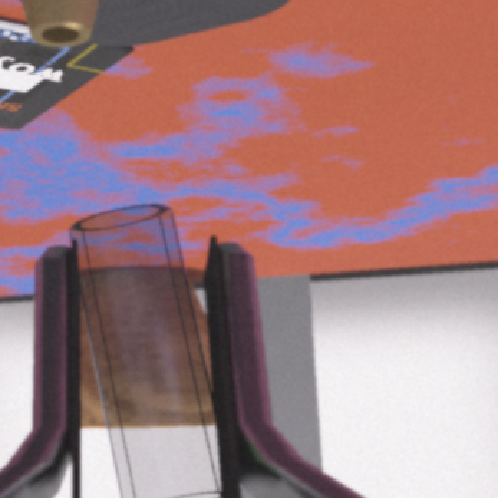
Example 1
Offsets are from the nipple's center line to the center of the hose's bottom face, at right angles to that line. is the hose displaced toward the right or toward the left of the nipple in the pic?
toward the right
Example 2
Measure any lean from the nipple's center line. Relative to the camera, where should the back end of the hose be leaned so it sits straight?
Toward the camera
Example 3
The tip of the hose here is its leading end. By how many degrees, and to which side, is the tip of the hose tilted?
10° to the left
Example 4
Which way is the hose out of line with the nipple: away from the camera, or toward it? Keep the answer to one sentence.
It is out of line away from the camera.
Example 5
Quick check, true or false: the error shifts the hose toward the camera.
False
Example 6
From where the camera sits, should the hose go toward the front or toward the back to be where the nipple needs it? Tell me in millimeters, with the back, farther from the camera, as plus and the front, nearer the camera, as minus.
-5.8 mm
